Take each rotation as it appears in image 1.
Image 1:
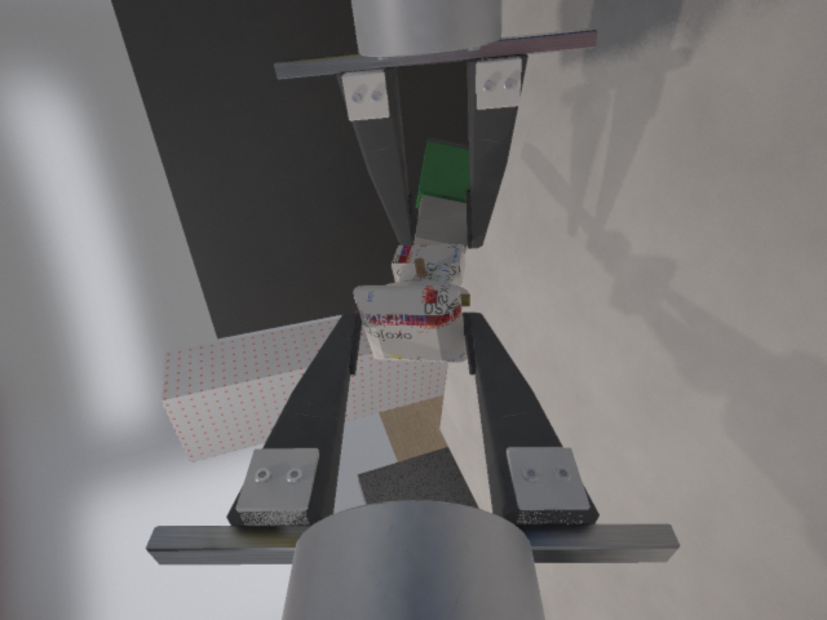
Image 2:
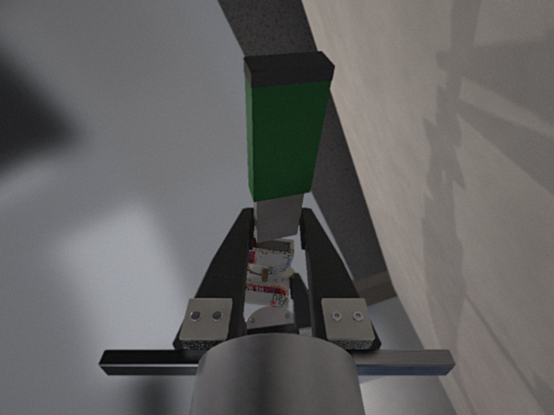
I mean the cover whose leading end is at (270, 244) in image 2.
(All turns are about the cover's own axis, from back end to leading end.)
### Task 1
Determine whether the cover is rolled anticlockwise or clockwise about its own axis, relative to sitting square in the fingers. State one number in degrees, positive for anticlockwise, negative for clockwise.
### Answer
+9
